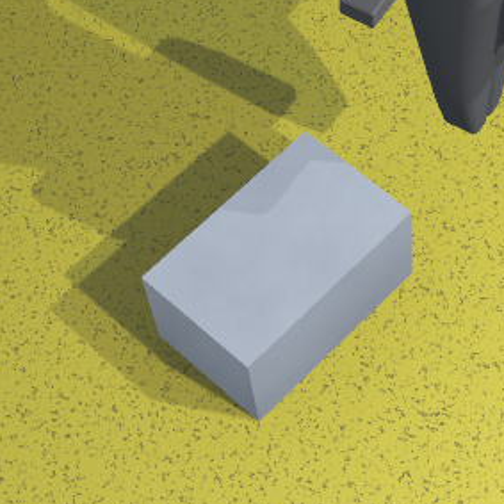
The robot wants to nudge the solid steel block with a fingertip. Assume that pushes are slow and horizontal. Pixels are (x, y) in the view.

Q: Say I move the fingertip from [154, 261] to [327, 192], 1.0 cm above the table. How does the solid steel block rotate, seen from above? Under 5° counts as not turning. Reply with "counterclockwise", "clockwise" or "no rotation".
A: clockwise
